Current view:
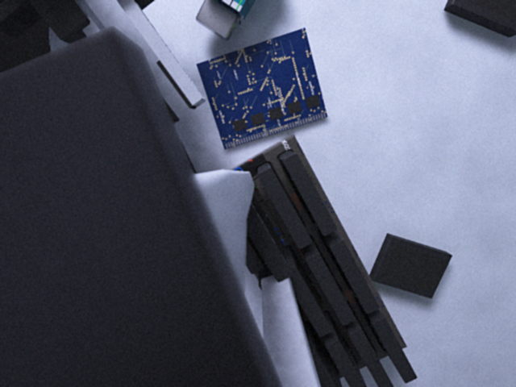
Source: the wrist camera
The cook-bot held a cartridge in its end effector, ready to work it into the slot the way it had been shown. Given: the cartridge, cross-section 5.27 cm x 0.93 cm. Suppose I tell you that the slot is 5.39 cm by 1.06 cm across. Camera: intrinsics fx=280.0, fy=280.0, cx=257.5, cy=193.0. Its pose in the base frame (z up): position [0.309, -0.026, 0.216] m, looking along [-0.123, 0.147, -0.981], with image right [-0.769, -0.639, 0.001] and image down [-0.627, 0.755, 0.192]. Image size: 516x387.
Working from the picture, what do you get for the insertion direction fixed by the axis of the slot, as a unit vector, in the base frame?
[0.00, 0.00, -1.00]
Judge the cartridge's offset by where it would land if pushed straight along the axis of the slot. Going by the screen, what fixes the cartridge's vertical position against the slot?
Bring it higher
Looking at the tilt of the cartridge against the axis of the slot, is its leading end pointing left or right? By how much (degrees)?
0 degrees
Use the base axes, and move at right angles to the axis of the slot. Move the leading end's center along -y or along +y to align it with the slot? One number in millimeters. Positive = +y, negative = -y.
-2
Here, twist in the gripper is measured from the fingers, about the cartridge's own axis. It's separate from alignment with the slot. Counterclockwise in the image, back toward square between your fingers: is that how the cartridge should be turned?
No
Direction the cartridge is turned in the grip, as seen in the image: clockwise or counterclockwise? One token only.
counterclockwise
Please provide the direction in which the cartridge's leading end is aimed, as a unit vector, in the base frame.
[0.00, 0.00, -1.00]
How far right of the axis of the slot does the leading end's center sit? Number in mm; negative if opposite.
0
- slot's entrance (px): (260, 210)
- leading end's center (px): (260, 218)
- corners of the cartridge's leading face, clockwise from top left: (234, 188), (246, 181), (285, 247), (273, 254)
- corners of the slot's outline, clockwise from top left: (234, 181), (247, 173), (285, 238), (272, 245)
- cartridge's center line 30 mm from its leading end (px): (261, 233)
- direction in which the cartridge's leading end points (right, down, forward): [0.00, -0.19, 0.98]
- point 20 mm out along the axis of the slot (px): (260, 218)
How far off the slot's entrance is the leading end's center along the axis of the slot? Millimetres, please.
Can't tell exactly from nearly end-on: roughly 0 to 17 mm. A look from the side would settle it.
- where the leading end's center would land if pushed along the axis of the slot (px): (260, 213)
